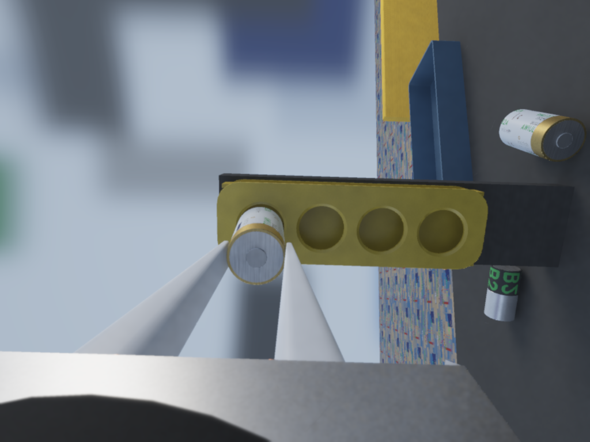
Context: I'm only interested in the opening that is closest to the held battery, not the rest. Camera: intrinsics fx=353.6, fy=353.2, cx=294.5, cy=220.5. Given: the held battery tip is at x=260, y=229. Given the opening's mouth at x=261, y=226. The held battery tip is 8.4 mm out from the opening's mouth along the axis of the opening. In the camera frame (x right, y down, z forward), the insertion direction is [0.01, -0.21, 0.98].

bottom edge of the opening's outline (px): x=261, y=248
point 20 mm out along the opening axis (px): x=258, y=233
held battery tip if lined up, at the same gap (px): x=260, y=229
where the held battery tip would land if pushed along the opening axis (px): x=261, y=226
